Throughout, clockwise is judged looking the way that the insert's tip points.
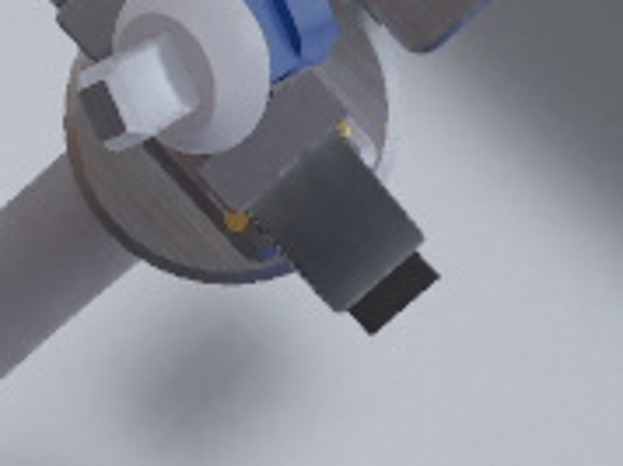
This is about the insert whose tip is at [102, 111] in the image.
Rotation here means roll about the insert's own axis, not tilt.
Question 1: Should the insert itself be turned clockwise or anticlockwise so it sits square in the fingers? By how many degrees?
19.6 deg clockwise
